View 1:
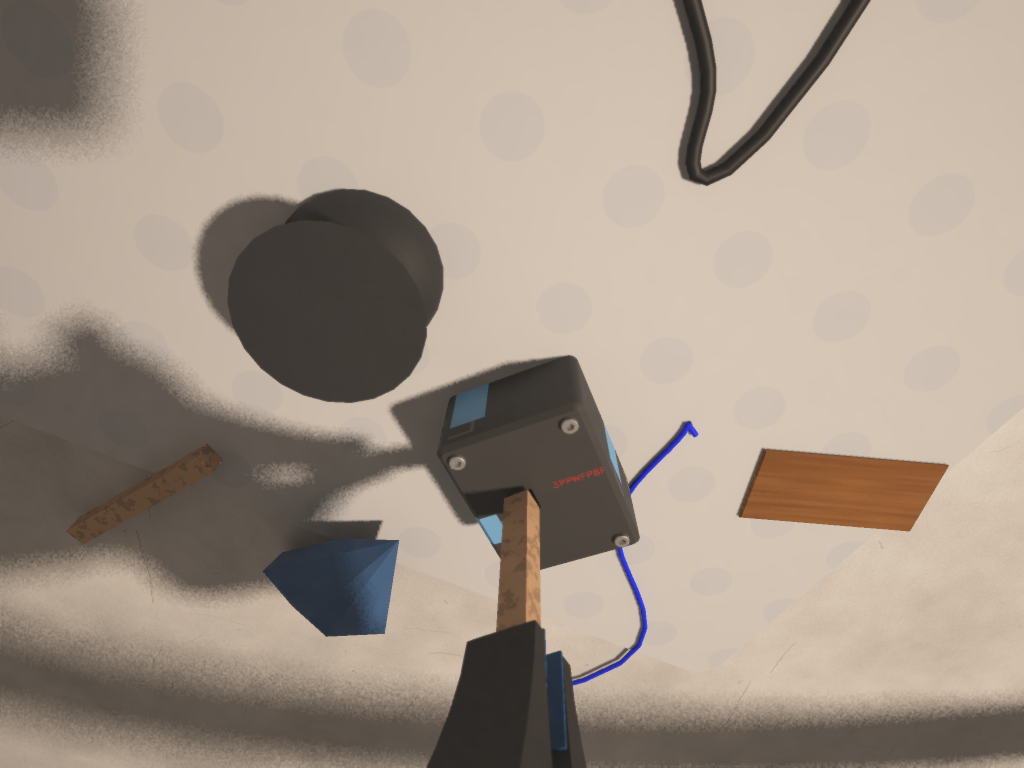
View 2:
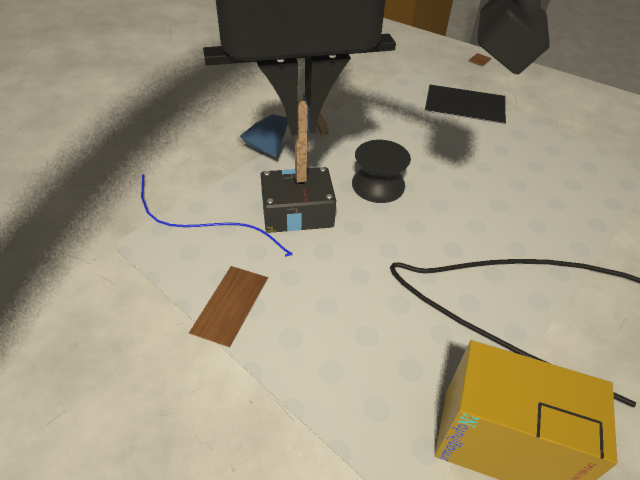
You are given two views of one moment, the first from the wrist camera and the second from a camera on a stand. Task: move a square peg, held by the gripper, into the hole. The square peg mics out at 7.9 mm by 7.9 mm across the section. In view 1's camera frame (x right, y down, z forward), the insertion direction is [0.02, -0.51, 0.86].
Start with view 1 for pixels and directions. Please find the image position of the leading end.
[521, 502]
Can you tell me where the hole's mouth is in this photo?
[523, 502]
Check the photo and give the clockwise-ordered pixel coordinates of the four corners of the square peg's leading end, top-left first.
[504, 497], [527, 488], [539, 506], [516, 515]
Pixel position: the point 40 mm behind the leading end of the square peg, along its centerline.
[519, 614]
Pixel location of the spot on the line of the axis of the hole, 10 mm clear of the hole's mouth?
[523, 525]
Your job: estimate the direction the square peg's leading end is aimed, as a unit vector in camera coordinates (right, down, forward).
[0.02, -0.51, 0.86]
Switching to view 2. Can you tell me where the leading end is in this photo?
[300, 179]
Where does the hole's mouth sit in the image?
[299, 180]
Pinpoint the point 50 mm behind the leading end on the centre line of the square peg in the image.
[301, 128]
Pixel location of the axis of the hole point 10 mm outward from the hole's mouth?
[299, 171]
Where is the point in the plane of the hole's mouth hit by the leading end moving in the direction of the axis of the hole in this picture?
[300, 180]
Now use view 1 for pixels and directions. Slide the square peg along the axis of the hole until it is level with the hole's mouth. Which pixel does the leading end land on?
[521, 498]
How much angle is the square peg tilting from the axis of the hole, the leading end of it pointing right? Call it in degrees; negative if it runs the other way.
0
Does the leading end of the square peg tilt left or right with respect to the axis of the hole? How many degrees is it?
0 degrees
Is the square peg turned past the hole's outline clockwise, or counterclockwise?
counterclockwise
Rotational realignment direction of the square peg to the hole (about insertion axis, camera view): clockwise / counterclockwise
clockwise
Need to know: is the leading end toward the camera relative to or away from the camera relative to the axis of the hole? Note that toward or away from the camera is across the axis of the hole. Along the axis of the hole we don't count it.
toward
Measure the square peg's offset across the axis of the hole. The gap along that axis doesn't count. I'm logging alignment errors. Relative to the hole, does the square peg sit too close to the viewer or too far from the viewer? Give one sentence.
It sits too close to the viewer.
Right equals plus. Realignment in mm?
1 mm
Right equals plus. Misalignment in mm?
-1 mm
